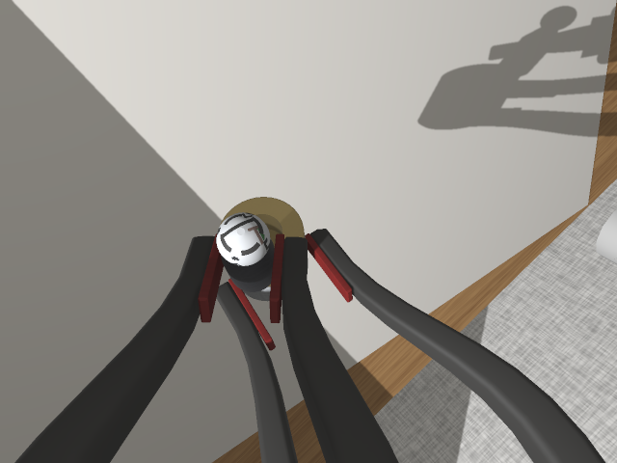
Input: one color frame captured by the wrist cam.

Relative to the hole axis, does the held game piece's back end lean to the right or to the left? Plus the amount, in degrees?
1° right
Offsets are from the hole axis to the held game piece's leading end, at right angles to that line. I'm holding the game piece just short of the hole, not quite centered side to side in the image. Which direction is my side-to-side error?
Leftward.
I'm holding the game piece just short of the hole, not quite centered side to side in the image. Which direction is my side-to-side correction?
Rightward.
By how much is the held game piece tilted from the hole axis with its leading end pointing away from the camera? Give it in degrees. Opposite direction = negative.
12
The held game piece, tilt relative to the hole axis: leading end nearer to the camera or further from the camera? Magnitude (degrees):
12° further
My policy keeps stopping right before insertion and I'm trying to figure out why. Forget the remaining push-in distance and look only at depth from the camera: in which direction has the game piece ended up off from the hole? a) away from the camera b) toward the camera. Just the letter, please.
b
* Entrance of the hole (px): [260, 233]
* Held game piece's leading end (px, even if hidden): [253, 268]
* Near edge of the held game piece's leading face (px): [259, 289]
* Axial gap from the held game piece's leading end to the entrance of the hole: 8.3 mm
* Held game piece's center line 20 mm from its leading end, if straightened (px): [241, 236]
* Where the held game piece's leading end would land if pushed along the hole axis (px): [257, 280]
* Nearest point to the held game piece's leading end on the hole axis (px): [256, 220]
